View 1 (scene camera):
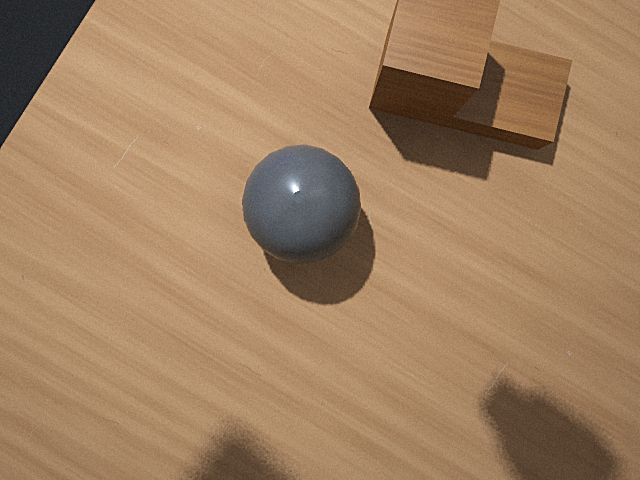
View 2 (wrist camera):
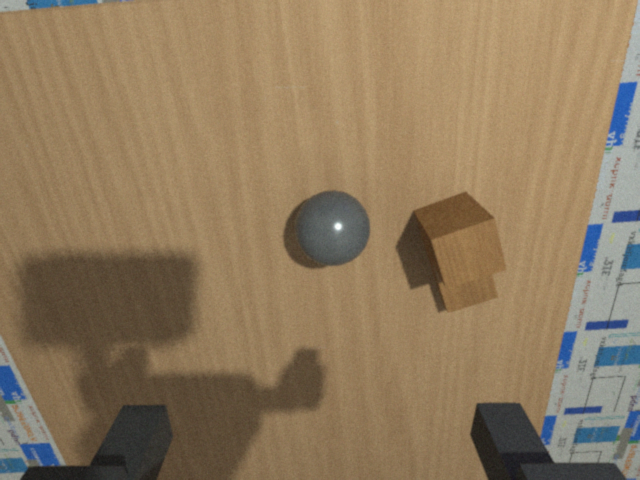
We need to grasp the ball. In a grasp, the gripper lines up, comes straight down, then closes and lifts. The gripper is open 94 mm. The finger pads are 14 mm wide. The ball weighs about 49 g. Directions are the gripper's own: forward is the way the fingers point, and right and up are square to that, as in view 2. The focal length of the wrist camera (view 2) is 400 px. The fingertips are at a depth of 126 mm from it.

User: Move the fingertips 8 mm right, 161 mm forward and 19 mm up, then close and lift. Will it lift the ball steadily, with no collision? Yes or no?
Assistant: No

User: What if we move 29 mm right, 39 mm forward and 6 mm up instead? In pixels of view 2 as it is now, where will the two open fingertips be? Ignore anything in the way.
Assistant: (275, 323) and (512, 322)

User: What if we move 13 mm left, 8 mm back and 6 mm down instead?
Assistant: (121, 452) and (433, 450)

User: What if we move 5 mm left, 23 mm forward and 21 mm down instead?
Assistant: (188, 407) and (430, 406)
